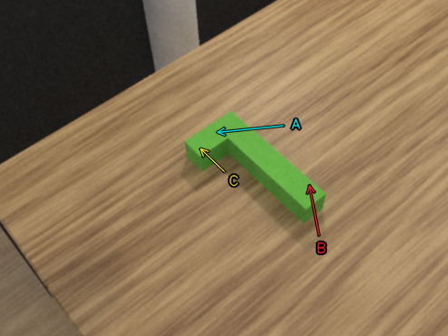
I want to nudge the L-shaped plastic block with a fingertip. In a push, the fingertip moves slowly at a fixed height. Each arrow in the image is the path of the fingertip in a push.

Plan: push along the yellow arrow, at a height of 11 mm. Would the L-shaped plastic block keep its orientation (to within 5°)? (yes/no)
no
